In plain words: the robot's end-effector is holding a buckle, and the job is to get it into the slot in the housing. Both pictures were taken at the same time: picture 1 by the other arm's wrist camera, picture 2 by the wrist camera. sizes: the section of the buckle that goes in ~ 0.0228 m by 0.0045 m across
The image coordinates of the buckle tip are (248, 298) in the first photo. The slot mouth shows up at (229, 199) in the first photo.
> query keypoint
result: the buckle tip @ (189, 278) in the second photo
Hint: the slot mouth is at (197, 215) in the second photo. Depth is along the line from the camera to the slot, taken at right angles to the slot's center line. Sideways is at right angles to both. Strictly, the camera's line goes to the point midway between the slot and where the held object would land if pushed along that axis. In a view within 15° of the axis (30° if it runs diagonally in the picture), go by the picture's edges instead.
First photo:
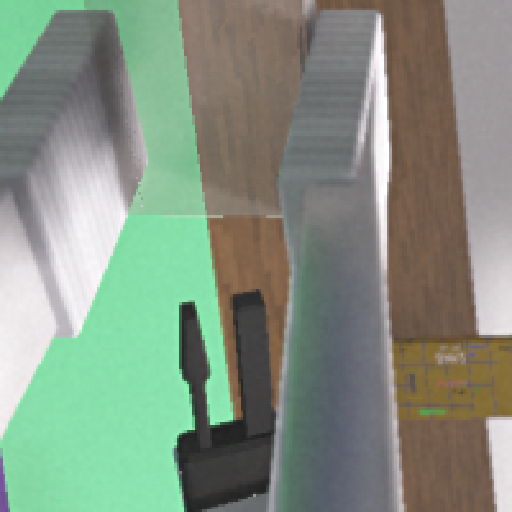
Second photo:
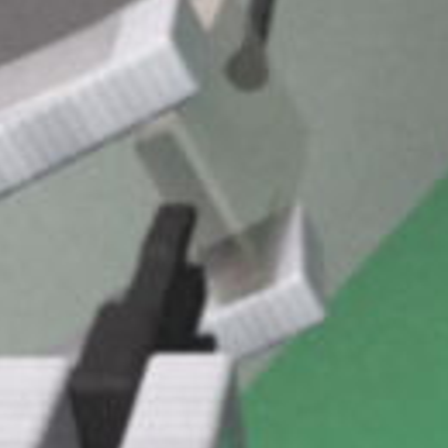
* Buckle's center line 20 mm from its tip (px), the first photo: (256, 397)
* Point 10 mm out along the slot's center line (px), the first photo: (237, 256)
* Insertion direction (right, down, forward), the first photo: [-0.03, -0.86, -0.51]
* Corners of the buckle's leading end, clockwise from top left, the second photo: (158, 203), (195, 202), (217, 348), (183, 348)
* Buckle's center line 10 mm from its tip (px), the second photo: (175, 322)
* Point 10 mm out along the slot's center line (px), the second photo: (185, 250)
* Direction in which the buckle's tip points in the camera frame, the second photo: [0.06, -0.67, 0.74]
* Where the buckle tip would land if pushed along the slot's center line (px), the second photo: (212, 207)
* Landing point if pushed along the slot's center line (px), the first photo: (234, 190)
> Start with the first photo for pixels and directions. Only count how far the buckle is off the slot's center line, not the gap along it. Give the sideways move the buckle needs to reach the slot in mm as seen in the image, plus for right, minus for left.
-0.8 mm
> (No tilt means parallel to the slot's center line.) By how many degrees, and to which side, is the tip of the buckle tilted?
2° to the right
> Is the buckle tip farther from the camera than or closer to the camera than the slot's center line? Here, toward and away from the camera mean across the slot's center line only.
Farther
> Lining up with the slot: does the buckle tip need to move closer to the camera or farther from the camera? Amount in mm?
2.3 mm closer
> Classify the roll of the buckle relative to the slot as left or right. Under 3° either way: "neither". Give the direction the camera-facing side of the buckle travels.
Right
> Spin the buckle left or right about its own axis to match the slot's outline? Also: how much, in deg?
23° left
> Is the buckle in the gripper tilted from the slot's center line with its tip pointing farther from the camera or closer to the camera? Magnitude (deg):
1° farther
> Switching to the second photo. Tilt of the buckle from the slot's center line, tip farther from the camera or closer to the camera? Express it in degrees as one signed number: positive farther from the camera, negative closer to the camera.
-2
